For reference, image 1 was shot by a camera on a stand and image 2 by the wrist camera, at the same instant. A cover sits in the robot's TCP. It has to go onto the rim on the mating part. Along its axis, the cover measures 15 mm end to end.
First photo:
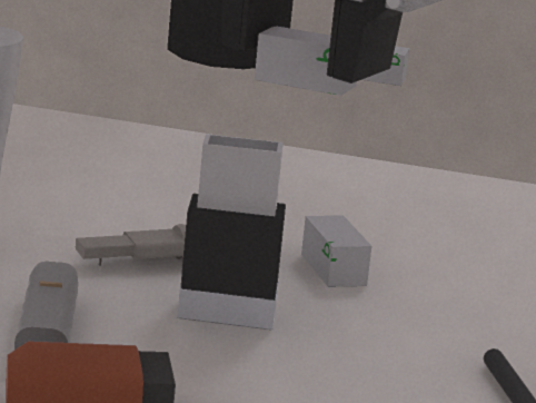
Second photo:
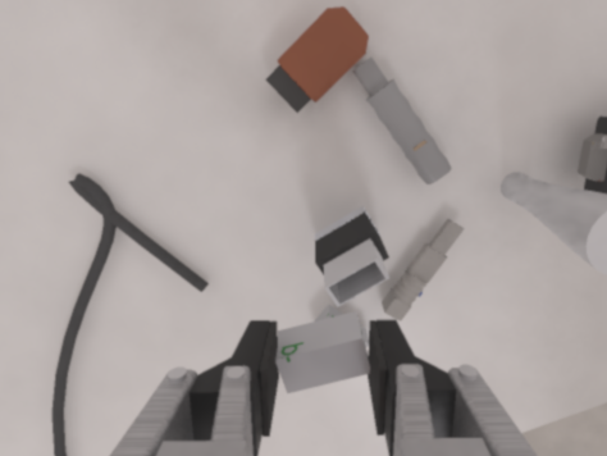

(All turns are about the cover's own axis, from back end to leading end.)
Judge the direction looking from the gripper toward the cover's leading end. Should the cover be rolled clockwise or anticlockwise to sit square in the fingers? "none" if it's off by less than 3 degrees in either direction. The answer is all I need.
clockwise
